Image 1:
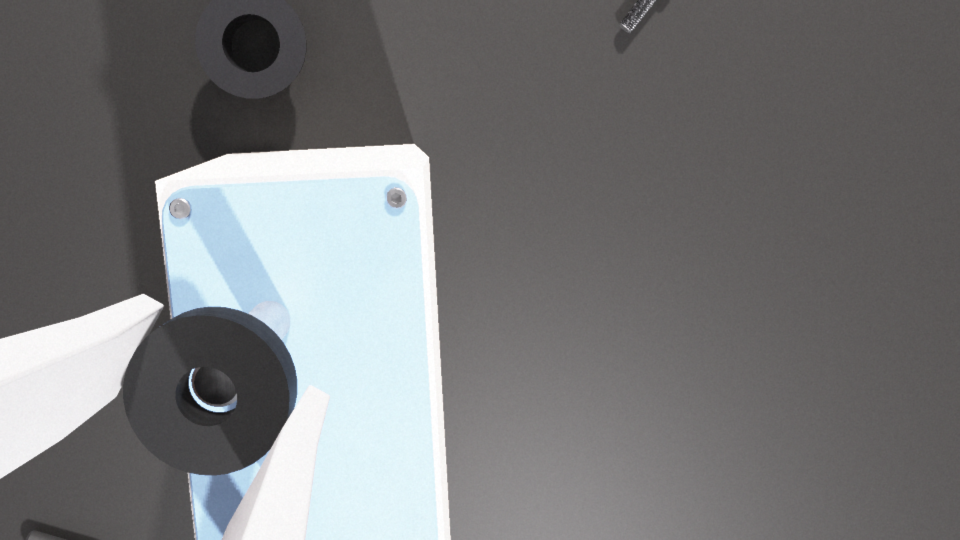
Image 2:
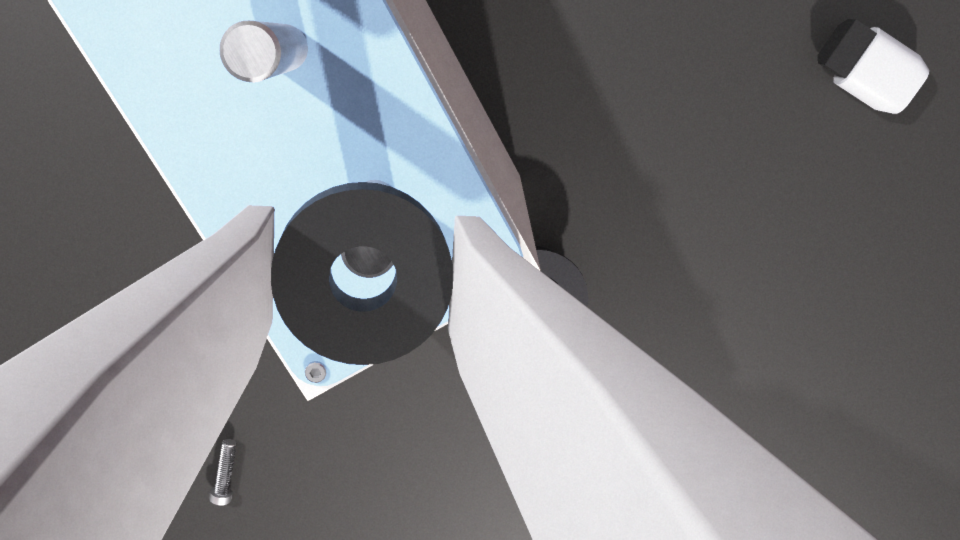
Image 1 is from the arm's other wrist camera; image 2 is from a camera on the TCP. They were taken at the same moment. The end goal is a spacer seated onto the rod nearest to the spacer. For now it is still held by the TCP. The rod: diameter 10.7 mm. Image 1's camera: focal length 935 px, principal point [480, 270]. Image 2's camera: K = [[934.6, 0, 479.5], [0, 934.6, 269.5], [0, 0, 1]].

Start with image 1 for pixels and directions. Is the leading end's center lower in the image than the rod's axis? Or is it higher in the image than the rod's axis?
higher
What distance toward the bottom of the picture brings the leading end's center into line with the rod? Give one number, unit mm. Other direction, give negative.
1
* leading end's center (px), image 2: [363, 267]
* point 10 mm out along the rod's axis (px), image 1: [202, 399]
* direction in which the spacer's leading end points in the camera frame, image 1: [0.00, -0.17, 0.99]
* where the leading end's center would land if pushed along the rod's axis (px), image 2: [364, 261]
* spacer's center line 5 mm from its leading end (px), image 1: [211, 391]
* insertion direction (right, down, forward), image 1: [-0.02, -0.18, 0.98]
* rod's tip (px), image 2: [369, 251]
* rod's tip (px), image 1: [216, 383]
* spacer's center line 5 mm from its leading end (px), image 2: [363, 274]
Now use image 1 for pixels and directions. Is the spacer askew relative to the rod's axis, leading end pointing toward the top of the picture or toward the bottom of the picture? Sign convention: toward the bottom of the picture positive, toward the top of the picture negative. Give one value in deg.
1
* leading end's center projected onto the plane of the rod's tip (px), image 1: [224, 376]
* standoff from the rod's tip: 5 mm
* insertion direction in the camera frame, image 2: [-0.09, -0.24, 0.97]
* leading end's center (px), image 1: [218, 383]
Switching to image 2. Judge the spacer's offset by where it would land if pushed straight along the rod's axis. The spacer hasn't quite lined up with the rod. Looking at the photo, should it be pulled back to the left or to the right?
It should be pulled back to the right.
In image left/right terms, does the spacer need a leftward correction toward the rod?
No
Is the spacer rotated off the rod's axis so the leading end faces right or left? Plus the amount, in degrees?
left, 1°
